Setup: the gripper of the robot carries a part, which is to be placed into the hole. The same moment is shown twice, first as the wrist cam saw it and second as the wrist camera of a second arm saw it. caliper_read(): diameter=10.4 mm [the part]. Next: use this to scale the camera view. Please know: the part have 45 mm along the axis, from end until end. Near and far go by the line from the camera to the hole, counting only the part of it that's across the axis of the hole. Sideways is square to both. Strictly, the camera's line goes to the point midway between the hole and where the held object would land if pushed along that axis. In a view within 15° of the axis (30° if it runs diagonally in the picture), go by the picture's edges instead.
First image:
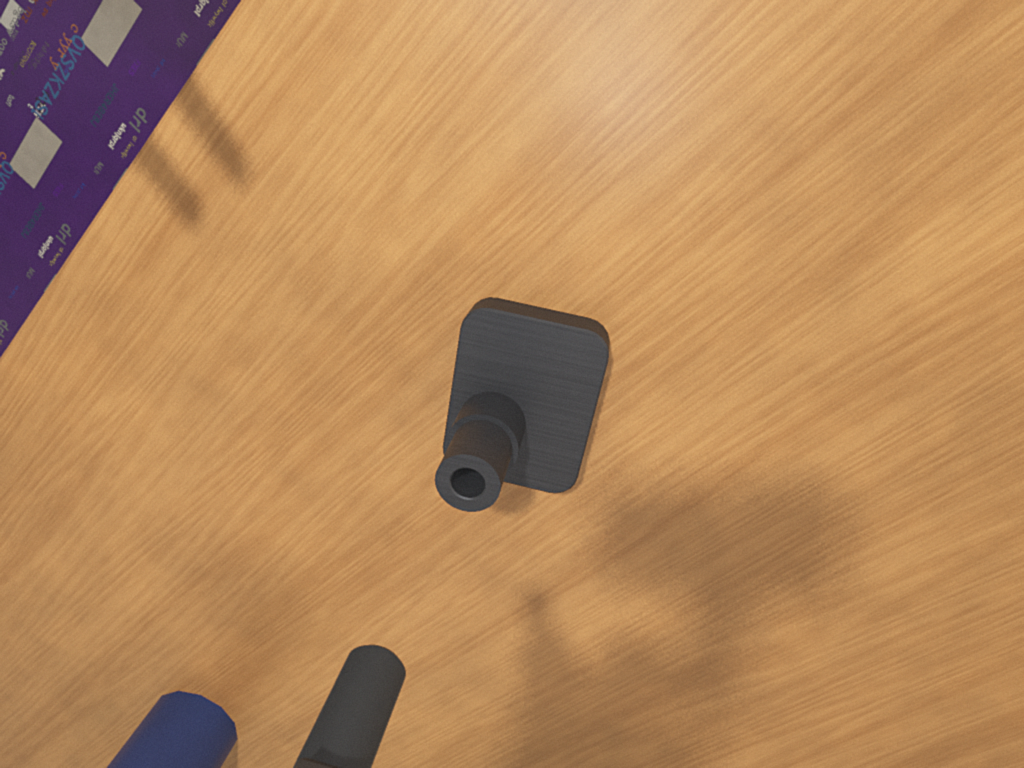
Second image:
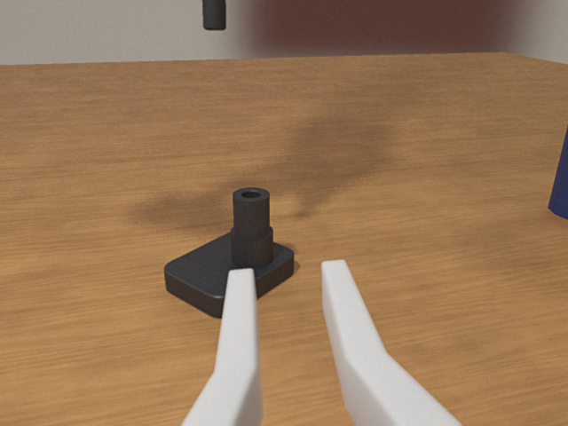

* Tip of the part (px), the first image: (378, 662)
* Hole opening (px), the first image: (467, 483)
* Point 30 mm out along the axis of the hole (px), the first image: (442, 546)
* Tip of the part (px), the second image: (214, 30)
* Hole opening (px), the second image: (251, 194)
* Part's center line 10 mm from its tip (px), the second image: (214, 5)
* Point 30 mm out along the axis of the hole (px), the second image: (250, 141)
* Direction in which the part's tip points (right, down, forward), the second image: [-0.03, 0.91, 0.41]
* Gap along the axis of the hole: 0.0855 m
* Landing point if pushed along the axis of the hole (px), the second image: (223, 205)
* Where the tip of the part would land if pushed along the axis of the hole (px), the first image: (480, 426)
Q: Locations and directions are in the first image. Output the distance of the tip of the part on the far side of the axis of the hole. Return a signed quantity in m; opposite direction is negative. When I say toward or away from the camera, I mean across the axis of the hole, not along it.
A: -0.0204
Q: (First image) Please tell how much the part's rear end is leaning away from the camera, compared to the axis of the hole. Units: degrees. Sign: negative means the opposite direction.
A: 2
